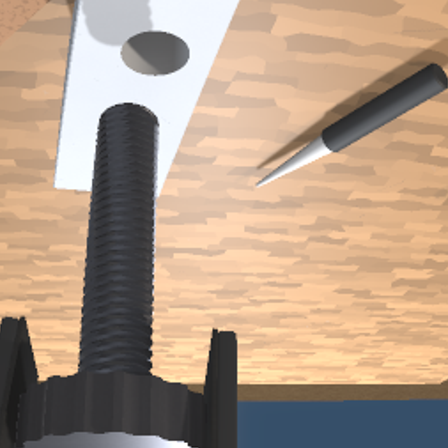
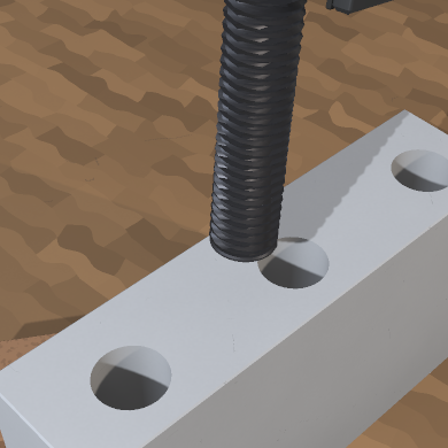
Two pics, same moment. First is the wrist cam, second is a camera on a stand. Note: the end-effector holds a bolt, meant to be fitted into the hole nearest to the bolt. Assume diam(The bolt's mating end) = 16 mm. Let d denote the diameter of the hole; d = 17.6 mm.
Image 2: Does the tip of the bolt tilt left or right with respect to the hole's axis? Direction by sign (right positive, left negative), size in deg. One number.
-3
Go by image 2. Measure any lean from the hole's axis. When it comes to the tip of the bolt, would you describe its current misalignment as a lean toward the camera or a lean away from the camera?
Toward
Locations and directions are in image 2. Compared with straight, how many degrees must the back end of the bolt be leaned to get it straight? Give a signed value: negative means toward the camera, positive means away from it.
-6°
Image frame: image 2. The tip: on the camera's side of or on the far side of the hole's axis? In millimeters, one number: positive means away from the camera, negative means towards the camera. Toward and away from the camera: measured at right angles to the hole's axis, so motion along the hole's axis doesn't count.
-6.7
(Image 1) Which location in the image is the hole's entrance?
[155, 54]
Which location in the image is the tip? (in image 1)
[128, 122]
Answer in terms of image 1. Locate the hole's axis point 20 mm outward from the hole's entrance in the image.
[153, 116]
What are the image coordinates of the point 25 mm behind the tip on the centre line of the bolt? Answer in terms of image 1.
[123, 199]
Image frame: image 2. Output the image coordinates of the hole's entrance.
[293, 262]
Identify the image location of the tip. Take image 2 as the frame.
[243, 241]
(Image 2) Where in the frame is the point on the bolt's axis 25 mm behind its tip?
[251, 150]
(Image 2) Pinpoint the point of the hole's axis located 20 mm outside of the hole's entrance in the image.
[297, 201]
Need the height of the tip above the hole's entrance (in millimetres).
13.0
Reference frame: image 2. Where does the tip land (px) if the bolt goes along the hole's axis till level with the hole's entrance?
[242, 280]
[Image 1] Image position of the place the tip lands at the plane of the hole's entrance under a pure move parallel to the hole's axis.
[130, 83]
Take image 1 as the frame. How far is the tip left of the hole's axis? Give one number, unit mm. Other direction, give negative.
6.1
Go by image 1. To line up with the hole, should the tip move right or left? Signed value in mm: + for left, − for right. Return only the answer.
-6.1
